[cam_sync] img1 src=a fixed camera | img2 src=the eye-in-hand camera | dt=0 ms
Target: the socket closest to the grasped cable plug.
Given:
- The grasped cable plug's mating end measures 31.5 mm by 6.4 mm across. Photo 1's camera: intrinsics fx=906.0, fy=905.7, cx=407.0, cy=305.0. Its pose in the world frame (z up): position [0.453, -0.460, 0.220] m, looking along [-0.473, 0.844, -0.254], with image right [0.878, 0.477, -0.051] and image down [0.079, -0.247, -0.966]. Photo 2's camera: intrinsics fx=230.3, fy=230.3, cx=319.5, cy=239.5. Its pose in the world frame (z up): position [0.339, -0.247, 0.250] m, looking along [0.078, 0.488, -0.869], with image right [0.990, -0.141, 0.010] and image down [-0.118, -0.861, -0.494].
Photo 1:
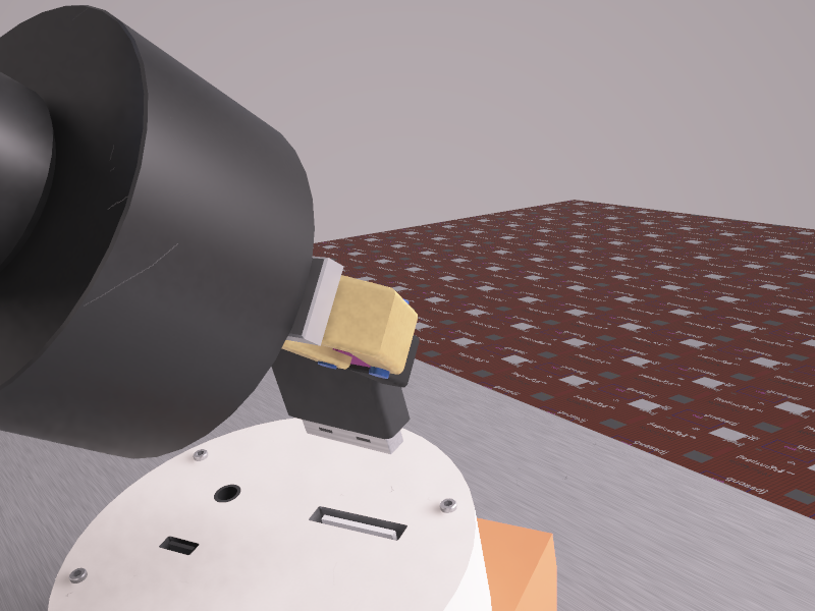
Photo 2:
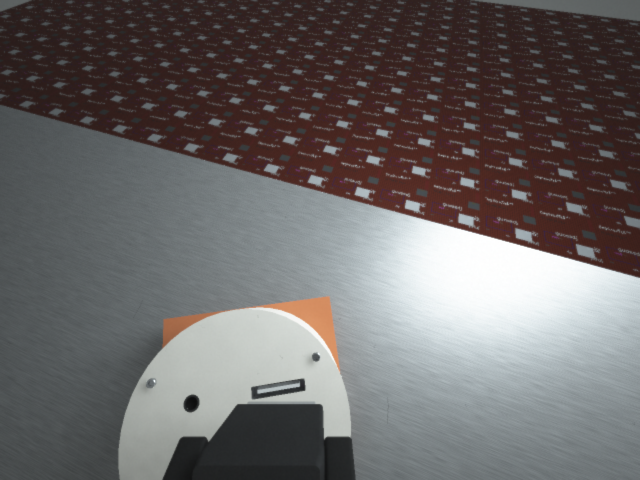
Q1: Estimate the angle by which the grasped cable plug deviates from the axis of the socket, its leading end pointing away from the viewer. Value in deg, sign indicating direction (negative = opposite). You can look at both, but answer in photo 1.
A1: -1

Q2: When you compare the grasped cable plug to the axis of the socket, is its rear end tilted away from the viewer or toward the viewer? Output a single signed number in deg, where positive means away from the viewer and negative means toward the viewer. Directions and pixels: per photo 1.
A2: 1

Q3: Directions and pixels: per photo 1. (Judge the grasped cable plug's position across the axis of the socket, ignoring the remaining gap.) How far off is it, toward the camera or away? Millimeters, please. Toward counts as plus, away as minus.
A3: +2.5 mm

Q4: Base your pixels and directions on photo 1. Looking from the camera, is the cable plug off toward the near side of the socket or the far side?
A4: Near side

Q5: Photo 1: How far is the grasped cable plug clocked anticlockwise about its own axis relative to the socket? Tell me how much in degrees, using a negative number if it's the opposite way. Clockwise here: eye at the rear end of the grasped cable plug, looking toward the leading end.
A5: -8

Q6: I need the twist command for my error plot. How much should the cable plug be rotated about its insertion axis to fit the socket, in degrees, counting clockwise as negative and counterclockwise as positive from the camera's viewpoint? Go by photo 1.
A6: 8°

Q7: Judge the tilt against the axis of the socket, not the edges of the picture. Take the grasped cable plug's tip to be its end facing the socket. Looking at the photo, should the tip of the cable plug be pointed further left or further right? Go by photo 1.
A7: It should be pointed further left.

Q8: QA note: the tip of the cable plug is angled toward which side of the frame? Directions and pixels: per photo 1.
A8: Right

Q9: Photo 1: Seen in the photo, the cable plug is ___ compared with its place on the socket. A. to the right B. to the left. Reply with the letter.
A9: A

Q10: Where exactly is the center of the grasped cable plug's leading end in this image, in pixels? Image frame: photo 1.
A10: [353, 437]

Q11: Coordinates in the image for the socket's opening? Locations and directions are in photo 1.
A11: [357, 522]

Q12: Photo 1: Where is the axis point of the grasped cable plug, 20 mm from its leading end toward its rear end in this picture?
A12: [335, 379]

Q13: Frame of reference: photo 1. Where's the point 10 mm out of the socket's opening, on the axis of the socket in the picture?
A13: [350, 497]

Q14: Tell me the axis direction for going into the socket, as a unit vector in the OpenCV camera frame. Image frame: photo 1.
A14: [0.17, 0.87, 0.46]

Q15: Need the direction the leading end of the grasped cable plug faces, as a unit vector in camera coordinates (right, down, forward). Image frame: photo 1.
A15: [0.22, 0.86, 0.46]

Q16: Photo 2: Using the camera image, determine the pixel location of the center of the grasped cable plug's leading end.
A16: [281, 409]

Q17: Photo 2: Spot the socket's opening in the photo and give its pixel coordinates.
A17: [278, 388]

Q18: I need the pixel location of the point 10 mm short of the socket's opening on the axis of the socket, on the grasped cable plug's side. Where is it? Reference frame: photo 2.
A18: [276, 395]

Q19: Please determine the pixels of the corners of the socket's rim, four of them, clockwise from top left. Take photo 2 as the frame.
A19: [251, 386], [304, 378], [305, 390], [251, 399]

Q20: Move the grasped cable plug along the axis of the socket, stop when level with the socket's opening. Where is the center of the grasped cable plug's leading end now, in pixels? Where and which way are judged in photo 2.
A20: [287, 384]

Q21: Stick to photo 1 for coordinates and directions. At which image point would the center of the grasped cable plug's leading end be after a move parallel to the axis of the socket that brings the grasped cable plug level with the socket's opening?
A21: [375, 523]

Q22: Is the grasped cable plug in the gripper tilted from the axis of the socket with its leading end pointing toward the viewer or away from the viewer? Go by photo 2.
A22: toward

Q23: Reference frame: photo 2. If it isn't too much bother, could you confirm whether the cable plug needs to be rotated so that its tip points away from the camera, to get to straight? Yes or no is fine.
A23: Yes
